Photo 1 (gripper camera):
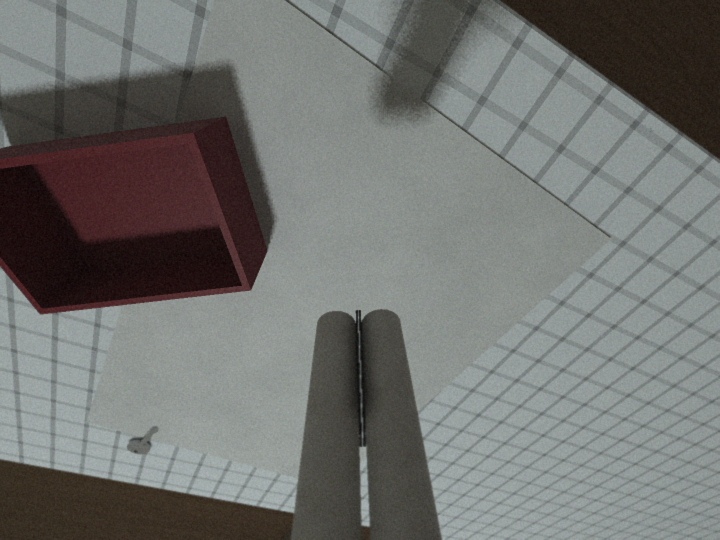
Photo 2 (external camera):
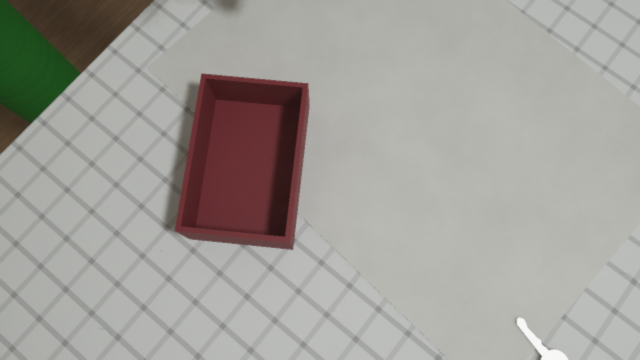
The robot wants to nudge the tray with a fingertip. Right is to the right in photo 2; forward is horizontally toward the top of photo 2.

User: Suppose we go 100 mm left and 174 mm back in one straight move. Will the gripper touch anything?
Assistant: No.
